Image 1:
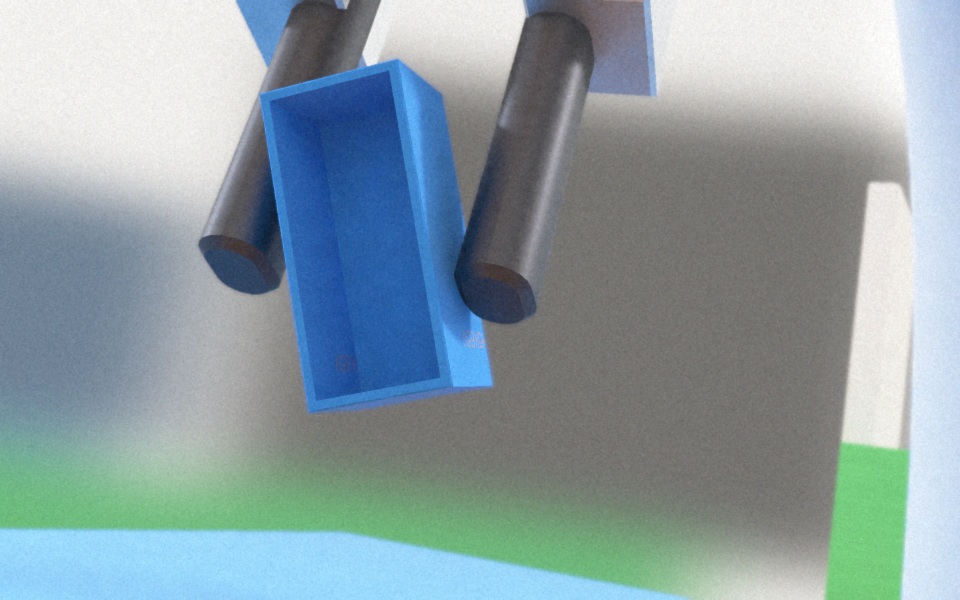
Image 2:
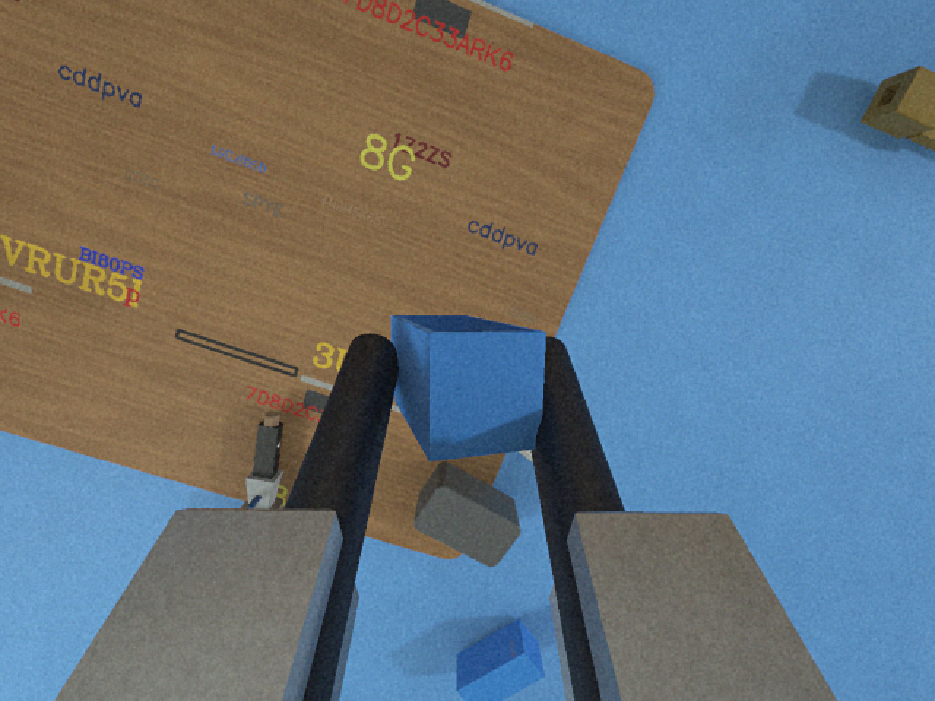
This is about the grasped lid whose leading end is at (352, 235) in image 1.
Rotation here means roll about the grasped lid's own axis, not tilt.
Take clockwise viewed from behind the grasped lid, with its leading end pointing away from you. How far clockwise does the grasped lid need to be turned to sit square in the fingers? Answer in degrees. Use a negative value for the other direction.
-17

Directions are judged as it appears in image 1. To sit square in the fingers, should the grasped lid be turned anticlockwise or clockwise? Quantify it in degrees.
17 degrees clockwise

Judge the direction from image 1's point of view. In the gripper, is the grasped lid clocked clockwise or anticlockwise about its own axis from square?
anticlockwise

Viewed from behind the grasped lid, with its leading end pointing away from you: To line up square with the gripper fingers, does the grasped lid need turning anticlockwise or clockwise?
anticlockwise
